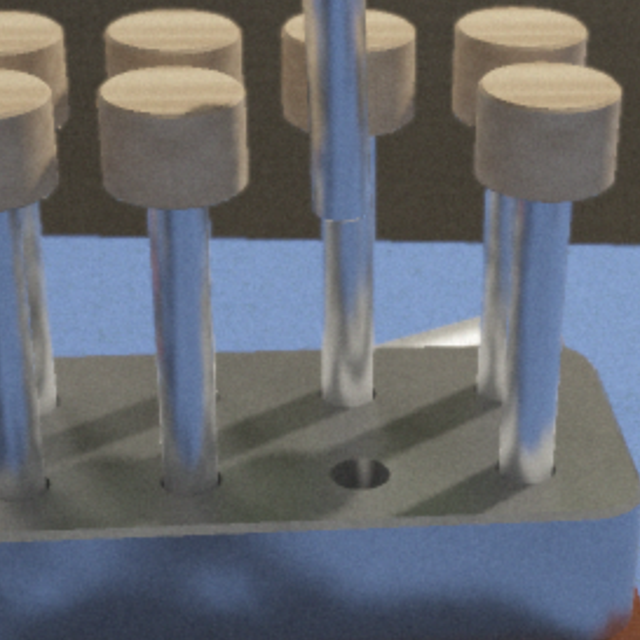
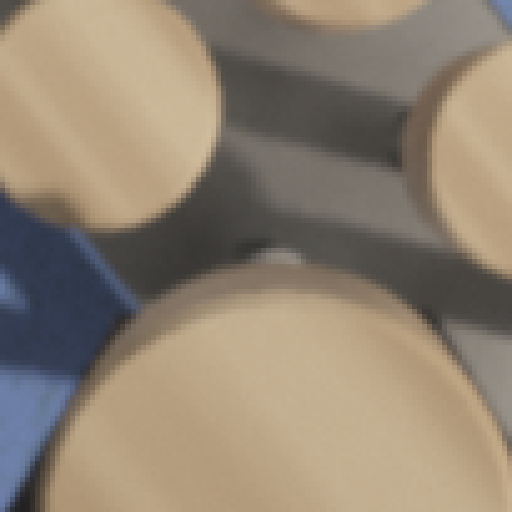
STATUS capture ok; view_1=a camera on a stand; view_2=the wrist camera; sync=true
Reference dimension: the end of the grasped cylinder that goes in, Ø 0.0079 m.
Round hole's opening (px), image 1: (359, 474)
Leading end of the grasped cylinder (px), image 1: (342, 211)
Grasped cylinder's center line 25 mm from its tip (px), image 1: (335, 33)
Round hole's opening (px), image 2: (255, 279)
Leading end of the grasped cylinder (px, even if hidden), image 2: (274, 295)
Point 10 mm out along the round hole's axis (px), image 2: (260, 289)
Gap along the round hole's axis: 40.9 mm
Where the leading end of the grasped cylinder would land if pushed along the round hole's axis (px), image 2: (251, 253)
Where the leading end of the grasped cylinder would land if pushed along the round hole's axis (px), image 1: (342, 469)
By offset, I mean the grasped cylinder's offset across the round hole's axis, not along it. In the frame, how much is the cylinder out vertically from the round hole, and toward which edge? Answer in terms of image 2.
2.9 mm, toward the top edge
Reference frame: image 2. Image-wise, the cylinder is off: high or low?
High
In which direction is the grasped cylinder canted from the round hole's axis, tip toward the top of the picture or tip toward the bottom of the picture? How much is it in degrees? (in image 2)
0°
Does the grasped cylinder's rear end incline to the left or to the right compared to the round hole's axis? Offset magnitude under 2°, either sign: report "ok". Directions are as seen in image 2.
Left
